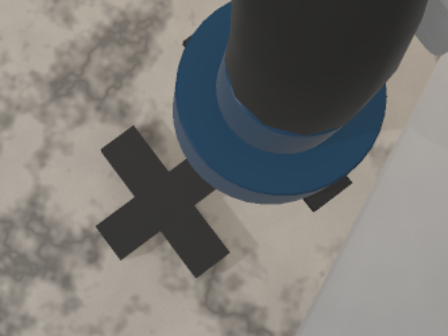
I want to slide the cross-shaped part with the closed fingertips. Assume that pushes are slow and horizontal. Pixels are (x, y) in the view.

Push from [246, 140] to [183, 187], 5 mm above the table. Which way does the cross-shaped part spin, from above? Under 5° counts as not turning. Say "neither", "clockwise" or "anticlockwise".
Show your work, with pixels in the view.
In the view, it goes mostly left.
The center of mass is at [164, 201].
The push's line passes through the center of mass.
Pushing left, through the center of mass, slides it with almost no turn.
Answer: neither
